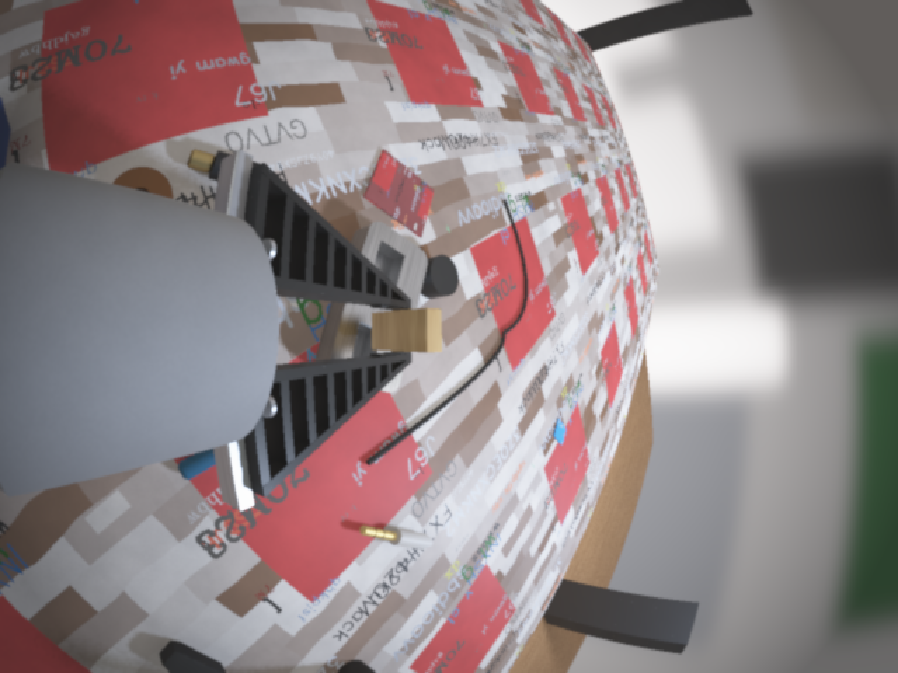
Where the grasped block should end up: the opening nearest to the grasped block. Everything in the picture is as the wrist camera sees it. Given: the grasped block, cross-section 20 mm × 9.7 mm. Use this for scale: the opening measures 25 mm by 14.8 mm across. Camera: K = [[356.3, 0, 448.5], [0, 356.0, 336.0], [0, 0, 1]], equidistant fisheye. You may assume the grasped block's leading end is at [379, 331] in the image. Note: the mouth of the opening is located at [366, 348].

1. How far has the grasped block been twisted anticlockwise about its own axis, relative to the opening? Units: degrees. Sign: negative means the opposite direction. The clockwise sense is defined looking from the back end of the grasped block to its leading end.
20
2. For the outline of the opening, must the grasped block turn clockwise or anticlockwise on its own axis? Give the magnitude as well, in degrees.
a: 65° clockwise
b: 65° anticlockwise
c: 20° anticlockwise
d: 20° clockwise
d
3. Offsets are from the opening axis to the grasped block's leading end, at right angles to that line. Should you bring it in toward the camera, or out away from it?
In toward the camera
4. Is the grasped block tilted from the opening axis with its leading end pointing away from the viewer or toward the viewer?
away
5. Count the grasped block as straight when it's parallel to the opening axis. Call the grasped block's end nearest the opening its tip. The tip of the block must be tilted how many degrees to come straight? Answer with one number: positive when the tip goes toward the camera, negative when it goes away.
+3°
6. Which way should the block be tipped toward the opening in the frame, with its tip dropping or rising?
dropping
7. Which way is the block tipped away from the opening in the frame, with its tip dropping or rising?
rising
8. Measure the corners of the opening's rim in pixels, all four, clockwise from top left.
[361, 323], [380, 332], [371, 373], [350, 366]
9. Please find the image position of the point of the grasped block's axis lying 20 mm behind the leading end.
[401, 330]
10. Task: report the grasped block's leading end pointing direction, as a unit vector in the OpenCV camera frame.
[-0.72, 0.00, 0.70]
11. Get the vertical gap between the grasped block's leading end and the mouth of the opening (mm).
10
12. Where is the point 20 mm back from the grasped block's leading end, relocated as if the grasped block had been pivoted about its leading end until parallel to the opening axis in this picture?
[403, 328]
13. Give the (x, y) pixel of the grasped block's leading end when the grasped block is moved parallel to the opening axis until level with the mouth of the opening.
[368, 332]
